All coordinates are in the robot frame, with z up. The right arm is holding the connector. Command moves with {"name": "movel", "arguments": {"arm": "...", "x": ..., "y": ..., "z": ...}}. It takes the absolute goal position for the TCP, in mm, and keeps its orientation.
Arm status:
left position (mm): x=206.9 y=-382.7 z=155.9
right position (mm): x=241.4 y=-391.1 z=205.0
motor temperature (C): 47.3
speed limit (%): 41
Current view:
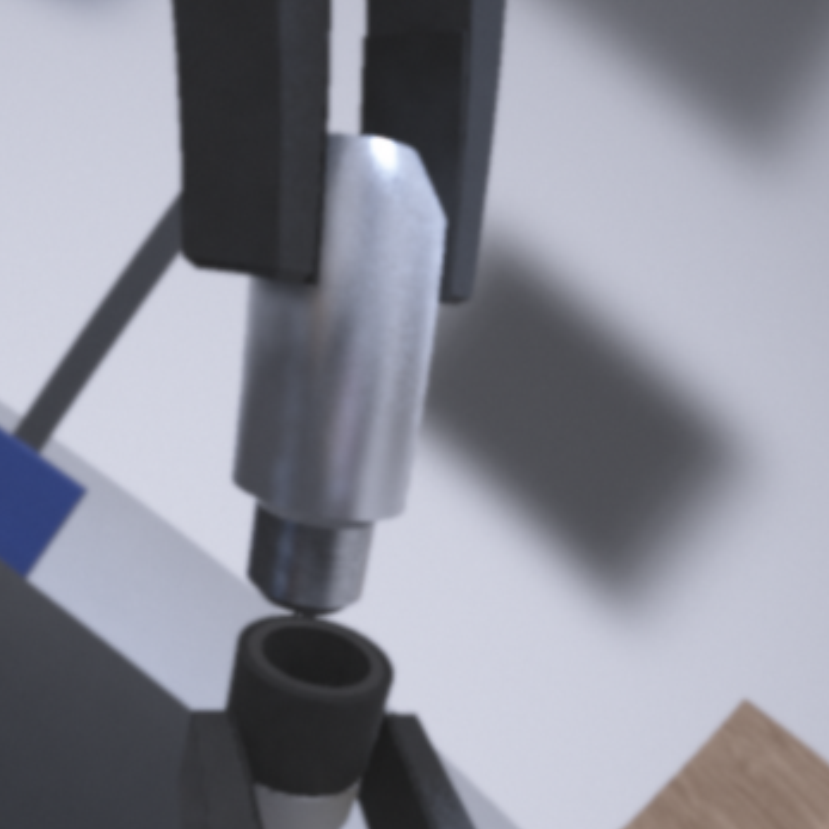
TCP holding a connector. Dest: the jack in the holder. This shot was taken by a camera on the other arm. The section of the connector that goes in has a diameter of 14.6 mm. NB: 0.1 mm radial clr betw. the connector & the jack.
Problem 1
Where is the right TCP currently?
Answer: x=241.4 y=-391.1 z=205.0
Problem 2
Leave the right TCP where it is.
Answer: {"name": "movel", "arguments": {"arm": "right", "x": 241.4, "y": -391.1, "z": 205.0}}
